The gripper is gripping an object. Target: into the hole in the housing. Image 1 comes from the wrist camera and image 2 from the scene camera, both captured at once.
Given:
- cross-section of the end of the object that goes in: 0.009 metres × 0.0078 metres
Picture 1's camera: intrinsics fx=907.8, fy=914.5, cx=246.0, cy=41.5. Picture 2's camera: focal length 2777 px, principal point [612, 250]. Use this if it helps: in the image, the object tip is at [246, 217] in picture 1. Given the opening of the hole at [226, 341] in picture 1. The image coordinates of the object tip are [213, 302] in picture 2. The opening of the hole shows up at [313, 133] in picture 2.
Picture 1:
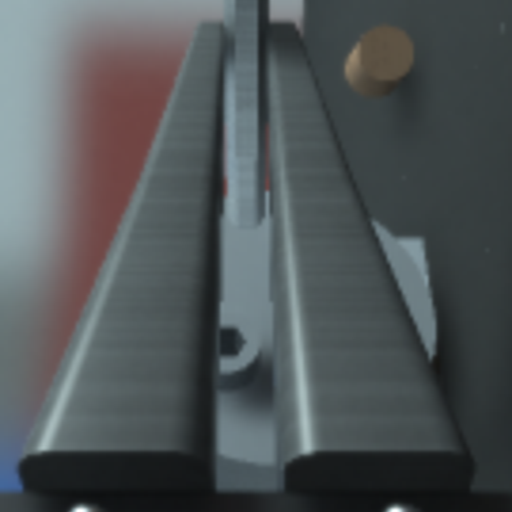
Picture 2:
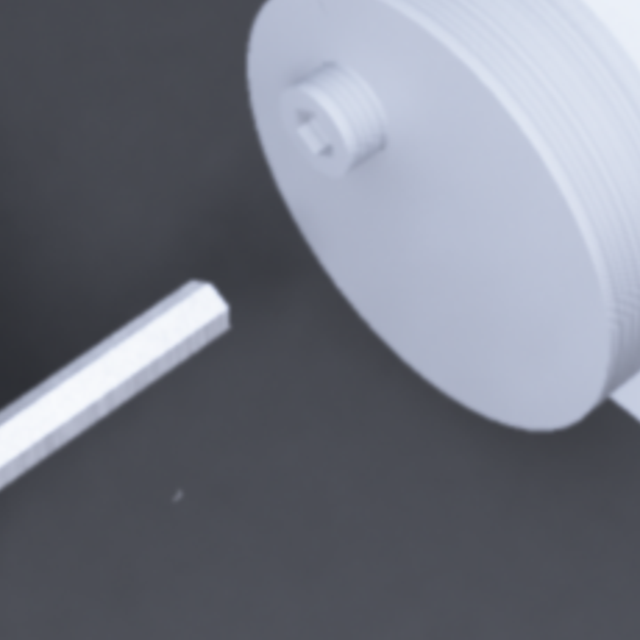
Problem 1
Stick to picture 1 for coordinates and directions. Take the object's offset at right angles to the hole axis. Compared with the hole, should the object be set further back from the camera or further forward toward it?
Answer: Further forward
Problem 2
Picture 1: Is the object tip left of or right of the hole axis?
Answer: right
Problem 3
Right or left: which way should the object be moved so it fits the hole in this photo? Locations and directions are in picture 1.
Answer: left
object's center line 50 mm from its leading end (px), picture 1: [246, 53]
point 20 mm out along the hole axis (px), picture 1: [225, 292]
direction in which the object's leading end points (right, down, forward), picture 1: [0.00, 0.78, 0.63]
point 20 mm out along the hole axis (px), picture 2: [217, 197]
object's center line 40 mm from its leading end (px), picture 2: [1, 448]
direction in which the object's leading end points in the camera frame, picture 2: [0.69, -0.52, 0.50]
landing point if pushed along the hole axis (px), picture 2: [368, 194]
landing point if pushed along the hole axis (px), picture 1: [246, 298]
